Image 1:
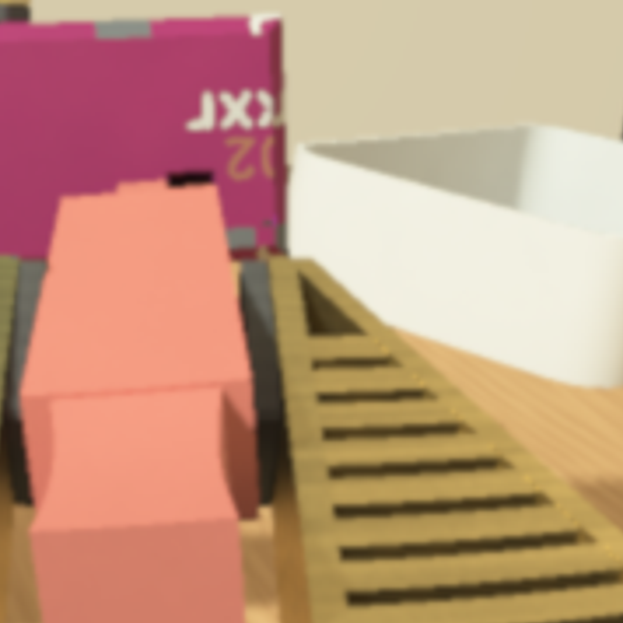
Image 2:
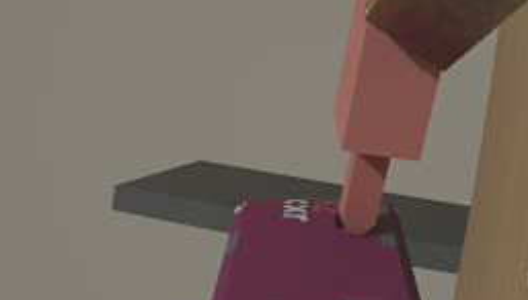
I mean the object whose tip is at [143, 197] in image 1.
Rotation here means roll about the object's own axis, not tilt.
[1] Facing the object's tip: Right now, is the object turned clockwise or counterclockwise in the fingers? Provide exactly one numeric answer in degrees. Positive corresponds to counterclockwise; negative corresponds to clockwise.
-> -5.2

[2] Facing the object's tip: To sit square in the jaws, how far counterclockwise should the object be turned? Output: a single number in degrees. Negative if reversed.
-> 5.2

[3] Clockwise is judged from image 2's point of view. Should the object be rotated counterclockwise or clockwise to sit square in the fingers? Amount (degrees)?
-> 5.2 degrees clockwise

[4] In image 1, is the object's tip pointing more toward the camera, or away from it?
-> Away
